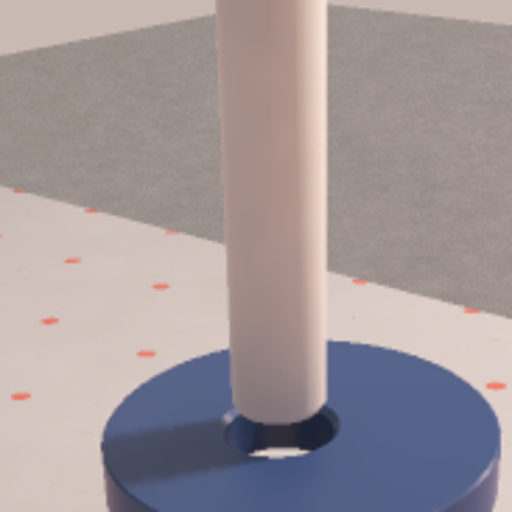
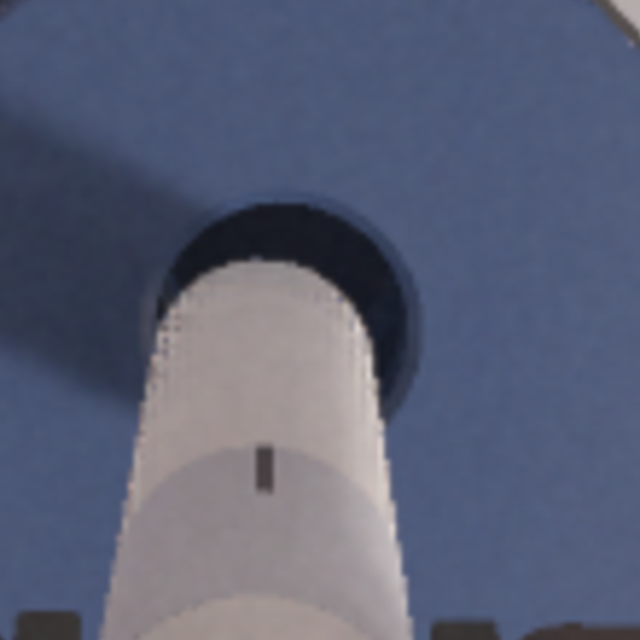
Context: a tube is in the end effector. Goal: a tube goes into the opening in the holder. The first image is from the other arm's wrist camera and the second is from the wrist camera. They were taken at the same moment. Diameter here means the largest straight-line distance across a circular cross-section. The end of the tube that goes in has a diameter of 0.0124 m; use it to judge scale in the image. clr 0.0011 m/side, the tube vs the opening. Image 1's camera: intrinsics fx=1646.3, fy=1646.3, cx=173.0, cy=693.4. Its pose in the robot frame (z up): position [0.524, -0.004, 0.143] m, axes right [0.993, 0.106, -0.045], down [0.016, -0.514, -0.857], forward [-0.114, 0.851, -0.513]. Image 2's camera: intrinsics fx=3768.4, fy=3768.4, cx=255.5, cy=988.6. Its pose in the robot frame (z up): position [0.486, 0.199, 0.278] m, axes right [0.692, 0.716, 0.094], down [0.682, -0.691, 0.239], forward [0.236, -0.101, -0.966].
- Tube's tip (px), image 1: [279, 403]
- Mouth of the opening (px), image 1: [279, 425]
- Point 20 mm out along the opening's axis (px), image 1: [276, 286]
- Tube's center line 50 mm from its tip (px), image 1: [270, 9]
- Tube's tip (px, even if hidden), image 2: [261, 368]
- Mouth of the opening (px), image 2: [281, 332]
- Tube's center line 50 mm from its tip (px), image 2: [258, 568]
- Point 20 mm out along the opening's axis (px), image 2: [282, 396]
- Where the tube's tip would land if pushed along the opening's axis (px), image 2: [261, 355]
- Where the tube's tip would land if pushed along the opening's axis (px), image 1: [279, 432]
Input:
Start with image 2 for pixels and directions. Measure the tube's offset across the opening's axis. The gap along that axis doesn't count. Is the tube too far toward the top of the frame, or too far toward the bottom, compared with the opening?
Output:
Too far toward the bottom
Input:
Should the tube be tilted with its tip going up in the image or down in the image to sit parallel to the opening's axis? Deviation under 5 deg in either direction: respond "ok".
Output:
ok
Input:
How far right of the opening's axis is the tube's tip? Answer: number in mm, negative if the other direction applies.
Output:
-1.1
